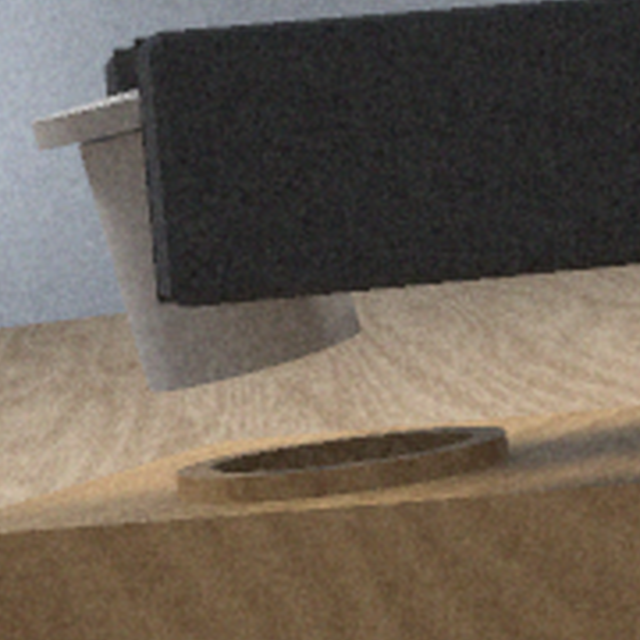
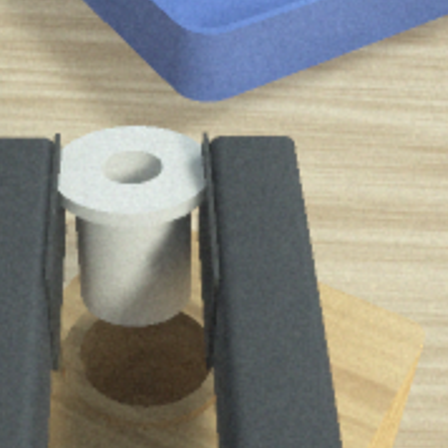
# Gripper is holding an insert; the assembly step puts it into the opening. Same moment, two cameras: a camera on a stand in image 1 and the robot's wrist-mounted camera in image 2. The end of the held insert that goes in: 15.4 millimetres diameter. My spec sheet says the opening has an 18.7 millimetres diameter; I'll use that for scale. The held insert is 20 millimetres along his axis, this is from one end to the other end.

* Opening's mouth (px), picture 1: [341, 451]
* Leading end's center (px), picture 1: [255, 359]
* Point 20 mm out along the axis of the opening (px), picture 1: [307, 170]
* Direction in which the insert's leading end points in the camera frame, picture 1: [0.26, 0.96, 0.11]
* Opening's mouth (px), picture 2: [146, 353]
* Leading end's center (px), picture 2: [136, 290]
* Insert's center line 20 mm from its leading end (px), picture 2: [131, 168]
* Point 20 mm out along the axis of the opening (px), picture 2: [146, 254]
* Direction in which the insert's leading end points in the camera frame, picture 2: [0.03, 0.87, 0.49]
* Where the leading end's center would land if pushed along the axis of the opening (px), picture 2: [136, 324]
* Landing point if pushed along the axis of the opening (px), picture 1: [268, 463]
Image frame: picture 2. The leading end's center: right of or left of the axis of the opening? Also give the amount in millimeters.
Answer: Left, 1.4 mm
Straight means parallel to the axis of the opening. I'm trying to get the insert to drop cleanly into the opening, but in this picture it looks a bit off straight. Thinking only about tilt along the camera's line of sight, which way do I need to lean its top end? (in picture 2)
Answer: Toward the camera
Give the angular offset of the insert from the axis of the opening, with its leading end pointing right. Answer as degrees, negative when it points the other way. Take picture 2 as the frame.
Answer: 1
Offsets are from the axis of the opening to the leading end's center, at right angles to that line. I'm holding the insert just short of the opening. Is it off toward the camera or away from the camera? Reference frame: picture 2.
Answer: It's off away from the camera.
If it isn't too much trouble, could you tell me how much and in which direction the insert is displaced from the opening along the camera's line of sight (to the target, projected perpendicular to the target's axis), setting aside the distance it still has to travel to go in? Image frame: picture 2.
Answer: 5.4 mm away from the camera
